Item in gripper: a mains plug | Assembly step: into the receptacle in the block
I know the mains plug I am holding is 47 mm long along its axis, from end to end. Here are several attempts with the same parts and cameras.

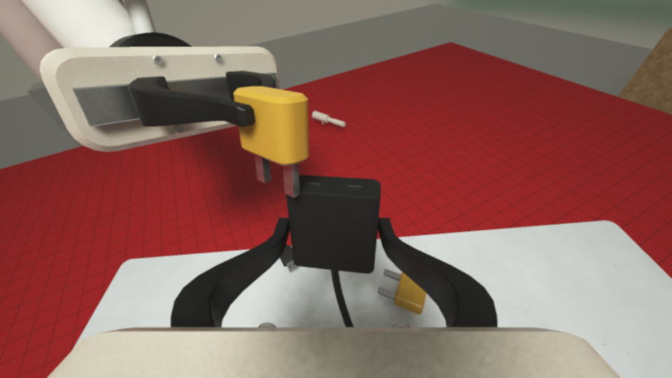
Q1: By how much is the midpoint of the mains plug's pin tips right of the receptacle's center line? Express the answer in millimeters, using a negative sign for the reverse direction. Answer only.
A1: -28.3

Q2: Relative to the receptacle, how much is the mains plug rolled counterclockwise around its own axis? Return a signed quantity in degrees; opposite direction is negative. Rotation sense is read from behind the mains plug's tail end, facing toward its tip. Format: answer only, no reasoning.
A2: -31

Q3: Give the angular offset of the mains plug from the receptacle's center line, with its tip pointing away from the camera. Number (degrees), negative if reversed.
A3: 1

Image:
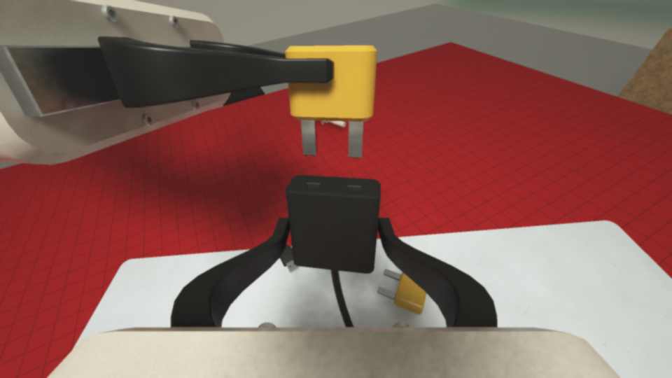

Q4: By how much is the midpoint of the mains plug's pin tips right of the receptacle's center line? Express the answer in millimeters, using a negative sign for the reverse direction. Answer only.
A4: 0.0

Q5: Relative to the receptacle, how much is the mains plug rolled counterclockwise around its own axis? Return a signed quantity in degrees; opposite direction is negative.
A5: 0

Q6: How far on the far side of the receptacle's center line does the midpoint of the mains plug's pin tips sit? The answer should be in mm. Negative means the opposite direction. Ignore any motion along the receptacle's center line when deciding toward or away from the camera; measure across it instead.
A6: 0.0

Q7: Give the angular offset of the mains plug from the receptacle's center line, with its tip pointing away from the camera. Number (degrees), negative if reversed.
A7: 0

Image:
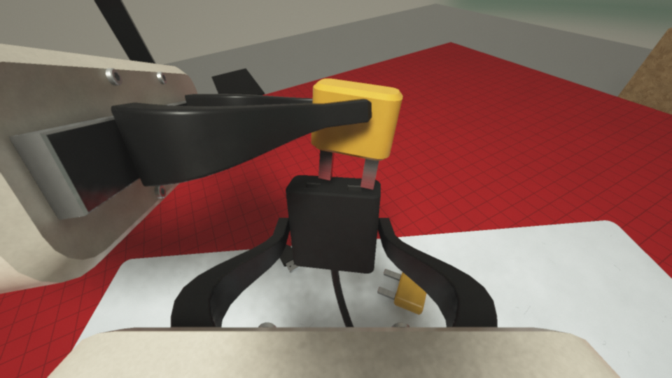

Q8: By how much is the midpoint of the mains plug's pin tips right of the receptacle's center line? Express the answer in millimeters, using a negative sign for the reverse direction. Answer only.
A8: 6.6

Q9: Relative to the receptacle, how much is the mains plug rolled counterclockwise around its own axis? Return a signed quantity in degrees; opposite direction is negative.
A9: -6

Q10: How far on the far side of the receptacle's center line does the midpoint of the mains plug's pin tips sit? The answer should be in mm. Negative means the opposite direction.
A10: -1.3

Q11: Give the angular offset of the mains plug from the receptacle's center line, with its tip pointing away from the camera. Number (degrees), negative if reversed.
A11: 5

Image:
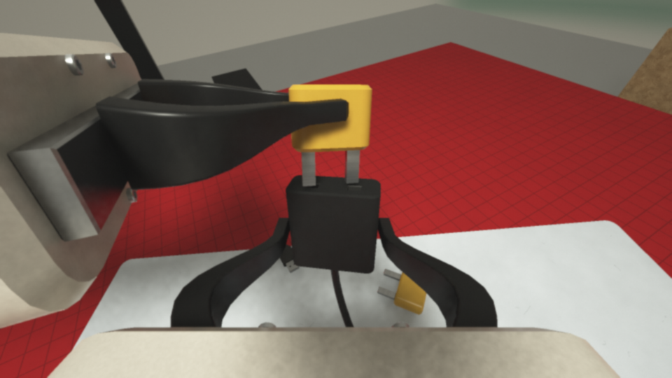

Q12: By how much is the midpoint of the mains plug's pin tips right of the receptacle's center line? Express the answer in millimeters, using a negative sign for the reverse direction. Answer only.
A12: -1.3

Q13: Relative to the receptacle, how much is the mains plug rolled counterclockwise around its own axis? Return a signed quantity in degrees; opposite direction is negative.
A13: 20

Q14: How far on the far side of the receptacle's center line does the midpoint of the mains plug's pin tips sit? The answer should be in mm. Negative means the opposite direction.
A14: -1.8

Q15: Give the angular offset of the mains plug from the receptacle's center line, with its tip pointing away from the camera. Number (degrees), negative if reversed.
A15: -7

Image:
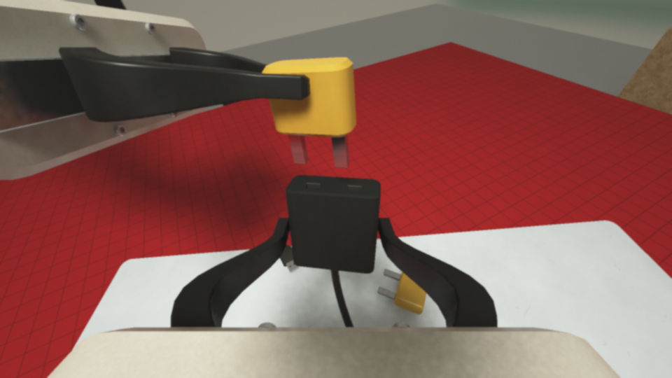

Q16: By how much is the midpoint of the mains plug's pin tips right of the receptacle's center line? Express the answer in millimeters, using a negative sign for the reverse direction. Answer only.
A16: -5.6

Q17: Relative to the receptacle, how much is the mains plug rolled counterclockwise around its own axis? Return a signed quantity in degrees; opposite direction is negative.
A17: -11

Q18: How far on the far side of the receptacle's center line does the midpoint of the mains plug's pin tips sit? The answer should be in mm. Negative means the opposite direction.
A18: 1.1

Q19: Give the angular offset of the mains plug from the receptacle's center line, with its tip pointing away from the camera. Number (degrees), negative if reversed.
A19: 7

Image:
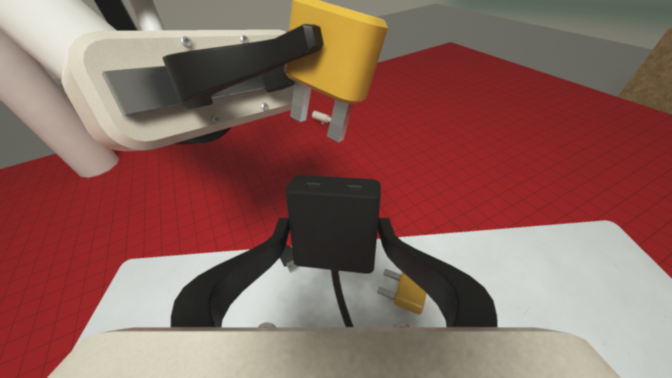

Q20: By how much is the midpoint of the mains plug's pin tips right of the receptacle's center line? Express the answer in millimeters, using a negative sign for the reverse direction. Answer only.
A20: -7.7

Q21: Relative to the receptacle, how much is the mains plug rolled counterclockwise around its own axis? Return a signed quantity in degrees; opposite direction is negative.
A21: -26

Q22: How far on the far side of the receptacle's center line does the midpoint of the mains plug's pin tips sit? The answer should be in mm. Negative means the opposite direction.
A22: -1.4

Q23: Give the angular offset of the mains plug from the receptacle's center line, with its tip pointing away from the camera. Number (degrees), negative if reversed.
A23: 8

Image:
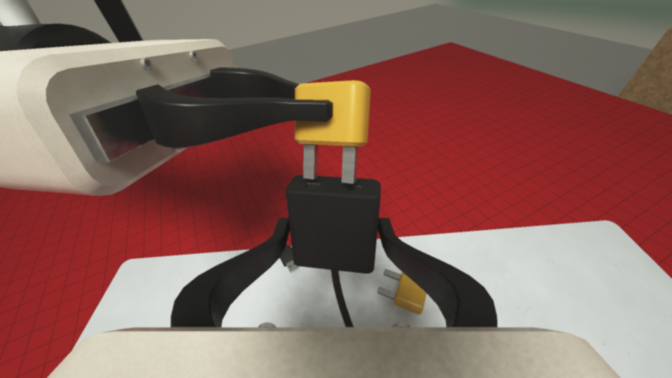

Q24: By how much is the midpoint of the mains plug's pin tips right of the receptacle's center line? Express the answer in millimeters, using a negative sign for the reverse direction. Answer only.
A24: -2.0

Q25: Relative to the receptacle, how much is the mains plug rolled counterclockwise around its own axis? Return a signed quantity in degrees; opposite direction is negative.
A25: -16

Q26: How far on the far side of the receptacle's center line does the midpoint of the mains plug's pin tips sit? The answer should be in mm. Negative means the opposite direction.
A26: 0.4

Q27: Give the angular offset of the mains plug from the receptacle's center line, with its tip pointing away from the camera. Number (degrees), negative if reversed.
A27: -18

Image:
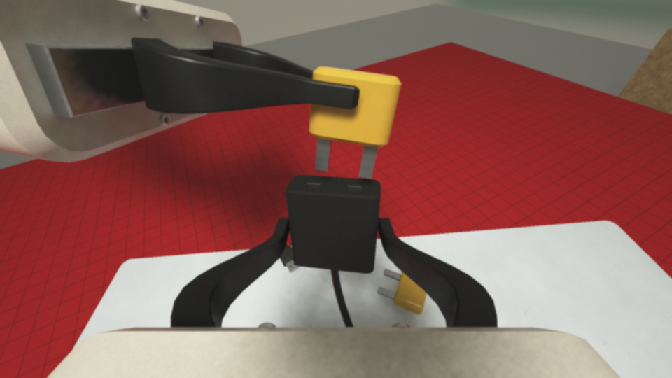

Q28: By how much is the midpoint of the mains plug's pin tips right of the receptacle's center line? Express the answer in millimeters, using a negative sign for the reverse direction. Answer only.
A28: 5.2

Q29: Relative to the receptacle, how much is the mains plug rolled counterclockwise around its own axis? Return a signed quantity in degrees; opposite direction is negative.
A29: 0

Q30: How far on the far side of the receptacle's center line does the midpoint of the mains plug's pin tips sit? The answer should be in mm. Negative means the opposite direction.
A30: -0.6

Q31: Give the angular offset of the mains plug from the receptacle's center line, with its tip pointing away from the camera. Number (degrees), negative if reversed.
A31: 1
